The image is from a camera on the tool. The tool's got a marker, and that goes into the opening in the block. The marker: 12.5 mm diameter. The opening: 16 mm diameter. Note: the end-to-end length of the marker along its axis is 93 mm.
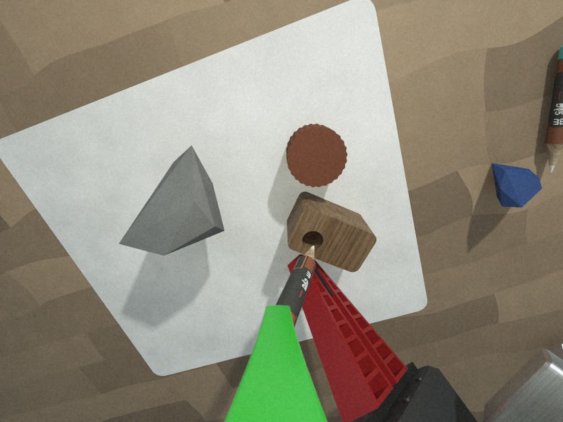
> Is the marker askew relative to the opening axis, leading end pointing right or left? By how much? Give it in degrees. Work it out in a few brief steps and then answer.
Leading end at (313, 246)
50 mm back along its center line: (296, 287)
If it were straight, that would be at (323, 290)
The difference has a component of 25.4 px left
At about 1.79 px/mm, that's 25.4 / 1.79 = 14.2 mm
Its rear end leans asin(14.2 / 50) = 16° that way, so its leading end points right
=> 16° right
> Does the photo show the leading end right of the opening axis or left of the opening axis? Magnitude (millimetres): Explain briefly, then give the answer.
Leading end at (313, 246), opening at (312, 240)
Gap along the axis ≈ 9.3 mm
Pushed straight in, it lands at (312, 240)
Its miss has a component of 0.5 px left
Scale that way ≈ 1.33 px/mm
Offset = 0.5 / 1.33 = 0.4 mm
=> 0.4 mm left
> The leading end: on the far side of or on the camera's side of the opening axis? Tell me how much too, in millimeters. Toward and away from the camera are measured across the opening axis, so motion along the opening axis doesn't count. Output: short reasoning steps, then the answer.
Leading end at (313, 246), opening at (312, 240)
Gap along the axis ≈ 9.3 mm
Pushed straight in, it lands at (312, 240)
Its miss has a component of 0.1 px towards the camera
Scale that way ≈ 1.18 px/mm
Offset = 0.1 / 1.18 = 0.1 mm
=> 0.1 mm to the camera's side
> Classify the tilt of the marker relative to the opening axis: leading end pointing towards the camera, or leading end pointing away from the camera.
Away
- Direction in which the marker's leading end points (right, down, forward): [0.29, -0.35, 0.89]
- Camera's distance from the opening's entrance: 21.2 cm
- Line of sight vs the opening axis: 29°
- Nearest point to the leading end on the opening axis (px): (313, 246)
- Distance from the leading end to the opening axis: 0.4 mm
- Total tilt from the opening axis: 17°
